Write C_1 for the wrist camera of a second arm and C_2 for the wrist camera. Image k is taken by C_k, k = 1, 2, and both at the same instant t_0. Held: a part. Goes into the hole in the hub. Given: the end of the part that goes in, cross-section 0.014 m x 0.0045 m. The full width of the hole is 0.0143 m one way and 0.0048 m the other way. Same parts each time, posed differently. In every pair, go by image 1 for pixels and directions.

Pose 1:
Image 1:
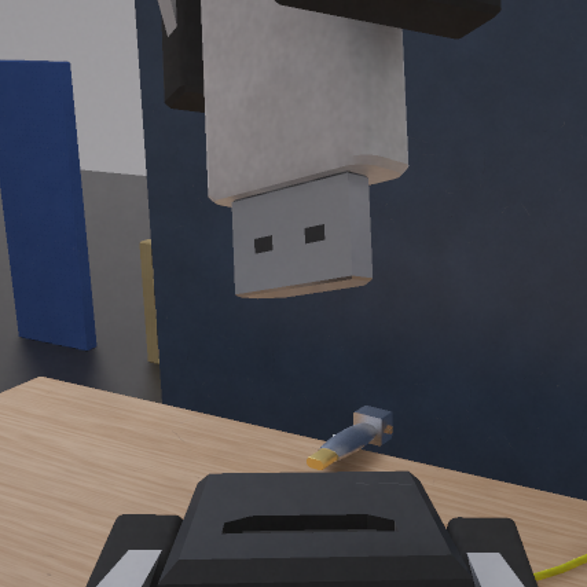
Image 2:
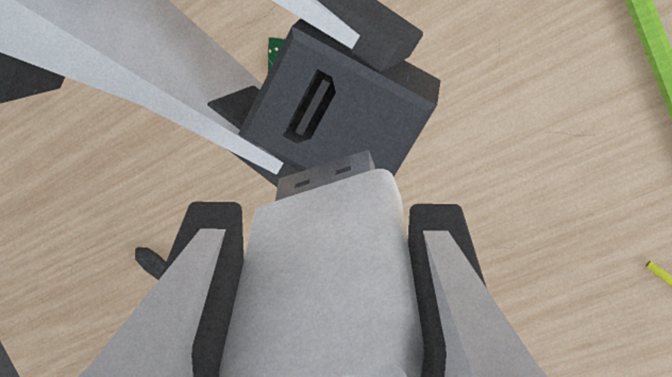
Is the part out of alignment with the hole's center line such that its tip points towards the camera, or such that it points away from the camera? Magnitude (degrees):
10° towards

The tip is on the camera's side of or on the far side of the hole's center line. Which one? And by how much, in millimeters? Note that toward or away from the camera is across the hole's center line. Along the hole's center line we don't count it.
7.6 mm to the far side
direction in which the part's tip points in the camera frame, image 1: [0.04, 1.00, -0.04]

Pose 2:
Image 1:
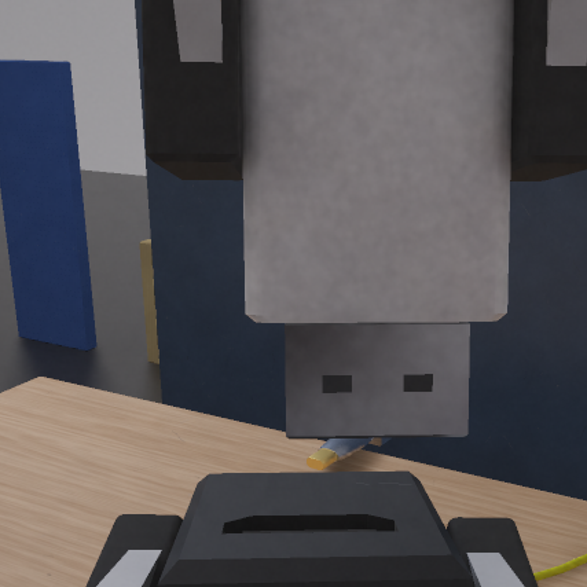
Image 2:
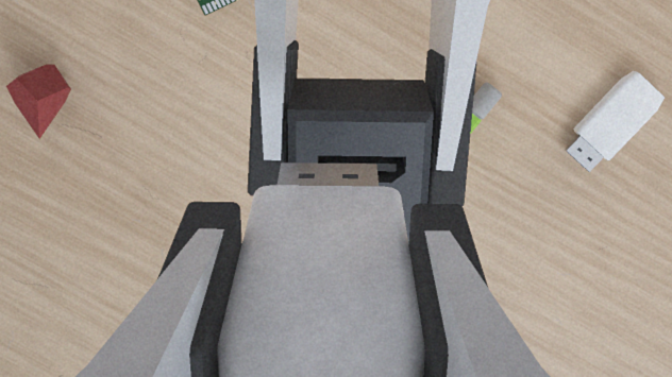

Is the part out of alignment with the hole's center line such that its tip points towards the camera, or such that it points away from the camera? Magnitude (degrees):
0°

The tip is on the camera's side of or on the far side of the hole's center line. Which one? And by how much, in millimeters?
2.7 mm to the camera's side
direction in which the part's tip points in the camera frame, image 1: [0.00, 0.99, 0.13]
